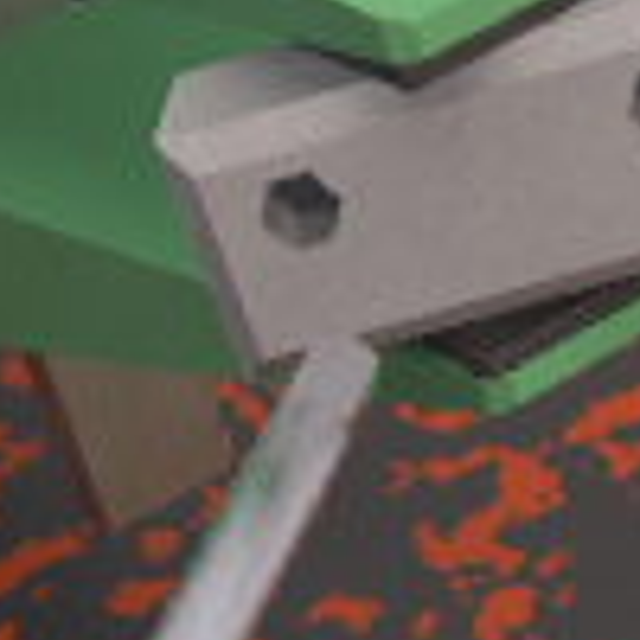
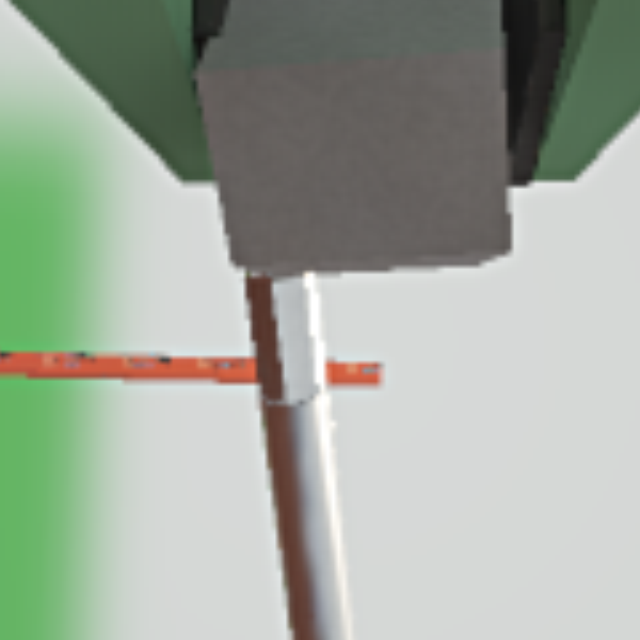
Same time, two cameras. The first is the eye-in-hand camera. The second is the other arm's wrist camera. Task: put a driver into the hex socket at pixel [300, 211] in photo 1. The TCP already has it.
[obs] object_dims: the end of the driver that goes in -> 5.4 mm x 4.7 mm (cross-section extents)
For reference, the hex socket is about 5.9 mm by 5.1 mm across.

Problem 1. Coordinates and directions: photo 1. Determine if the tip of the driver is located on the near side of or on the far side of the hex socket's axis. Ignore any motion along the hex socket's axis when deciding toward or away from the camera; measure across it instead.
far side
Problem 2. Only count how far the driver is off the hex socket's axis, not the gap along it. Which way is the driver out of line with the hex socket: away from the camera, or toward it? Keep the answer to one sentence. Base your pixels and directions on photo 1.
It is out of line away from the camera.
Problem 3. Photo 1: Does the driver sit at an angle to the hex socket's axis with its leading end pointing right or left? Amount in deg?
right, 10°
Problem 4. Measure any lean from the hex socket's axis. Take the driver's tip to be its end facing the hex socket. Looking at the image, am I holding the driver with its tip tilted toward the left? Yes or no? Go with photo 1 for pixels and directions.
No
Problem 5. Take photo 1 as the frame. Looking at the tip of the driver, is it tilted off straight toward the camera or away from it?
Toward
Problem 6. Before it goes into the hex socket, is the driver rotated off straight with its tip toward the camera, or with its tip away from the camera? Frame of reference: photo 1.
It's rotated with its tip toward the camera.
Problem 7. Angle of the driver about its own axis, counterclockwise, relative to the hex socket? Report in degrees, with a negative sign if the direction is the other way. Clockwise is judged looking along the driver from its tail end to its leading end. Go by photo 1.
1
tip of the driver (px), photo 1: [345, 365]
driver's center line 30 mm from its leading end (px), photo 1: [224, 592]
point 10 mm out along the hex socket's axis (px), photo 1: [289, 269]
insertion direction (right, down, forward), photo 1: [0.00, -0.56, 0.83]
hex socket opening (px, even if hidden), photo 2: [416, 224]
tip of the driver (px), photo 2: [277, 265]
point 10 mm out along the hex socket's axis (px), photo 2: [427, 340]
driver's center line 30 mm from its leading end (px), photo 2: [319, 607]
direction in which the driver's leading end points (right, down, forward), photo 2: [-0.10, -0.92, -0.39]
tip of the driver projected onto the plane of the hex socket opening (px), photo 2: [272, 234]
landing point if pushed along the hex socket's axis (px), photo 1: [348, 349]
